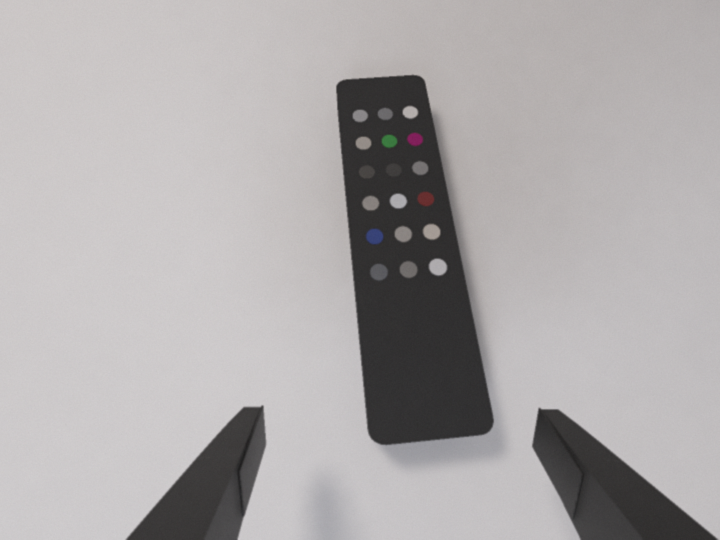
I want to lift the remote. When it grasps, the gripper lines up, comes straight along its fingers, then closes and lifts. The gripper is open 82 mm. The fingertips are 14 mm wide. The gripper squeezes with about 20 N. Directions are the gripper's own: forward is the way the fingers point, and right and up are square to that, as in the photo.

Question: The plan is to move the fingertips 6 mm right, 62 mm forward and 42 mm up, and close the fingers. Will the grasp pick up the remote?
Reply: Yes.

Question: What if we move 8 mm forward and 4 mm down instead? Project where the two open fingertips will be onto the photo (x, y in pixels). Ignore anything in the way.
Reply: (272, 418) and (524, 421)

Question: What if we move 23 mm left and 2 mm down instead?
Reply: (192, 431) and (460, 433)
